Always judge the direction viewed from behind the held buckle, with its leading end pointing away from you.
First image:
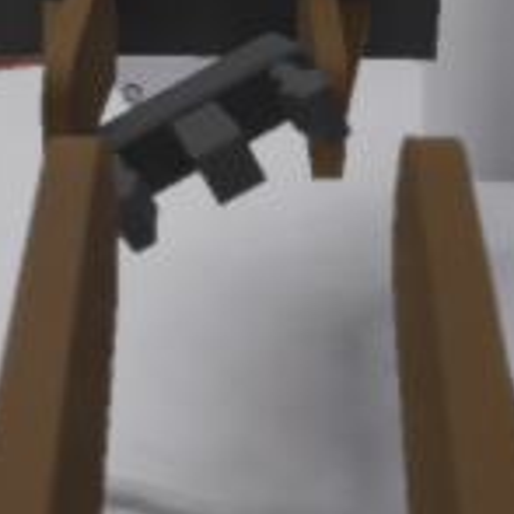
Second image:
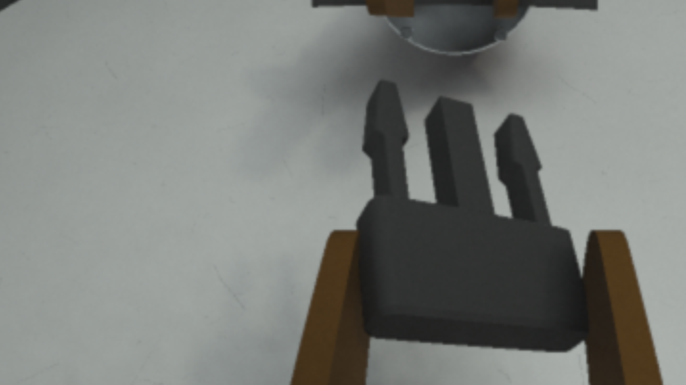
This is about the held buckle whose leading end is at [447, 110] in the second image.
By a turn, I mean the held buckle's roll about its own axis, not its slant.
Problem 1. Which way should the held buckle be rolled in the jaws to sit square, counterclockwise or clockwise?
Counterclockwise
